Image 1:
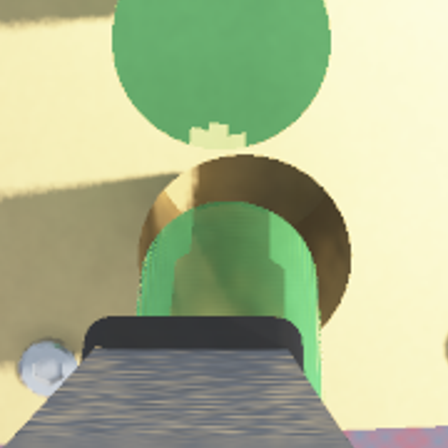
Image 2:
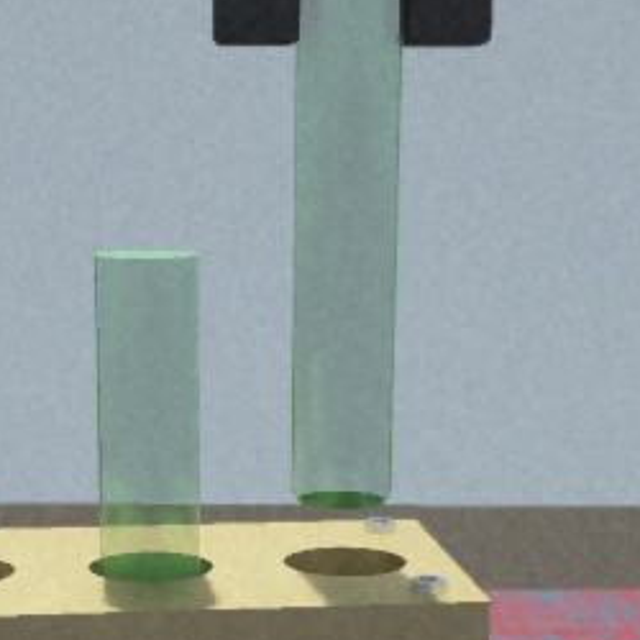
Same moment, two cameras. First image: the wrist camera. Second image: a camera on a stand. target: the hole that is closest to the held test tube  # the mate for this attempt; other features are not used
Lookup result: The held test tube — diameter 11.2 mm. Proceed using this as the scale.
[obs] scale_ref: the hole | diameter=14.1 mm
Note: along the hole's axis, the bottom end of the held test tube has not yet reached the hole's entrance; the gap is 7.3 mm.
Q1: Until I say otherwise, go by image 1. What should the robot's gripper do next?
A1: It's lined up and straight, so guide it straight in.
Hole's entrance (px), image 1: [244, 258]
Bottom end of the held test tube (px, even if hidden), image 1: [228, 282]
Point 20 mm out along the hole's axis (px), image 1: [243, 360]
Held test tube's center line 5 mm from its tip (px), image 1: [228, 307]
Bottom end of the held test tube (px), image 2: [340, 500]
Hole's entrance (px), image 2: [345, 561]
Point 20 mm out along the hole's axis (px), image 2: [348, 385]
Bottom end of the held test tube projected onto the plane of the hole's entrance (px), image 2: [339, 563]
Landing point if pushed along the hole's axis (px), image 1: [230, 248]
